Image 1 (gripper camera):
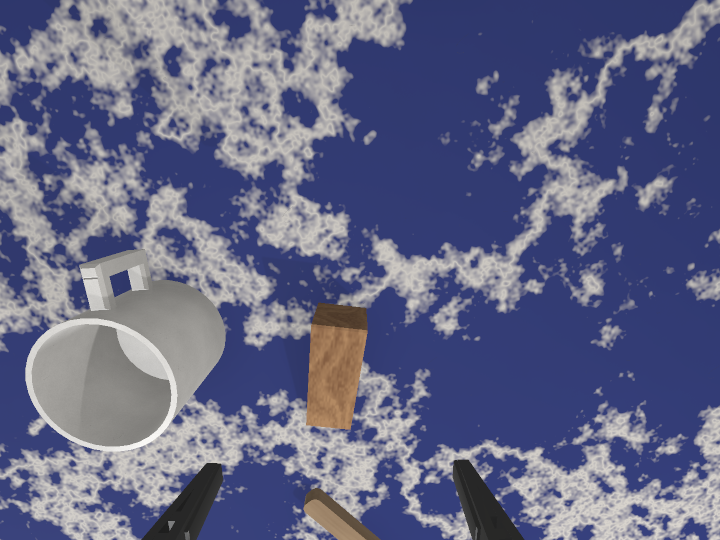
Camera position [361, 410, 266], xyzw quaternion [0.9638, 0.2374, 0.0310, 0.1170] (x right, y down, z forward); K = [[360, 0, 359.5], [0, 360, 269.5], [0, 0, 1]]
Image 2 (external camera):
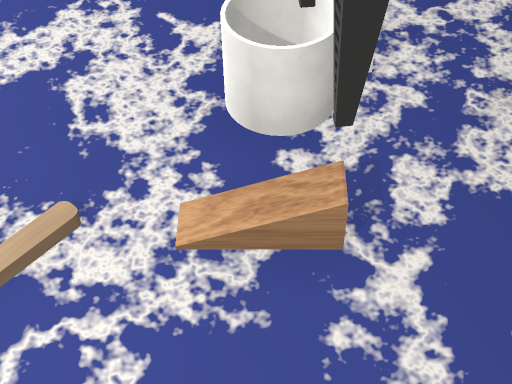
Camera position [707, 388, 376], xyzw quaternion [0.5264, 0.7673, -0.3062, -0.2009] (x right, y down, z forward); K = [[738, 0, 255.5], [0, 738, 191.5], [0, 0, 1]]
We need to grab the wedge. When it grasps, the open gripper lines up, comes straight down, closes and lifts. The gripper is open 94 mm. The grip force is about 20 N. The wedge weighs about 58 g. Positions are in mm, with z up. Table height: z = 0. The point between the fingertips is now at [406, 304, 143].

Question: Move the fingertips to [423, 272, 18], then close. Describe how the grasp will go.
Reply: It's held firmly, and lifts cleanly.
